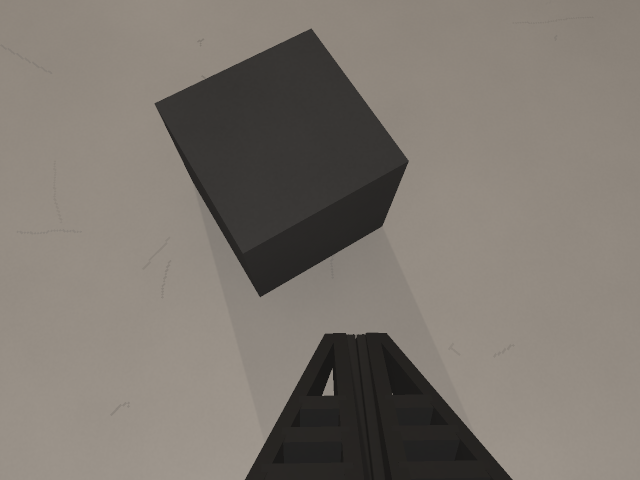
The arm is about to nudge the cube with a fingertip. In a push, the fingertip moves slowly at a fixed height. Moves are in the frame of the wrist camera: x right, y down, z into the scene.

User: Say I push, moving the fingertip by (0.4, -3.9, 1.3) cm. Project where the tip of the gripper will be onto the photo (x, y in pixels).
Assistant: (370, 160)

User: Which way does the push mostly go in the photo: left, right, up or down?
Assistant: up

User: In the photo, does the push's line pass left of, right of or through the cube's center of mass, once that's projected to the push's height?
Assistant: Right of it

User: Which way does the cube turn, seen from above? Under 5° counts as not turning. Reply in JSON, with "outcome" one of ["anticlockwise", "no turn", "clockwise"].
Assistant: {"outcome": "anticlockwise"}

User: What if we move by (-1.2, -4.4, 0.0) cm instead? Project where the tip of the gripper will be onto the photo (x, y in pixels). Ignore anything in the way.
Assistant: (296, 125)

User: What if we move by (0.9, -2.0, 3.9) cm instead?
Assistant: (377, 245)
